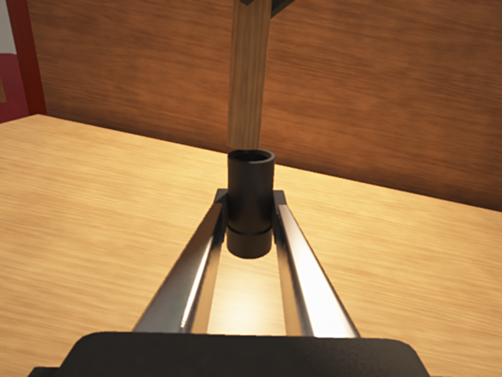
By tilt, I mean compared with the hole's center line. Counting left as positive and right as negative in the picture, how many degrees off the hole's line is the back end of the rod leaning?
-3°
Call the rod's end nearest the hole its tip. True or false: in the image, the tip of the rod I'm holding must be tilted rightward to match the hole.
True
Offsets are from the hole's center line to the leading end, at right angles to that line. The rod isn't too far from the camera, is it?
Yes, it is.
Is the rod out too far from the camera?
Yes
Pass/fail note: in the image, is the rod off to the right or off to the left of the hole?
Off to the left
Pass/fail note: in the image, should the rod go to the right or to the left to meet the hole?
To the right
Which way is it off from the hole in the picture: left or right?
Left
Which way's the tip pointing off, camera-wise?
Toward the camera.
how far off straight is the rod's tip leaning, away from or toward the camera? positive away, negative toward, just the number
-6°
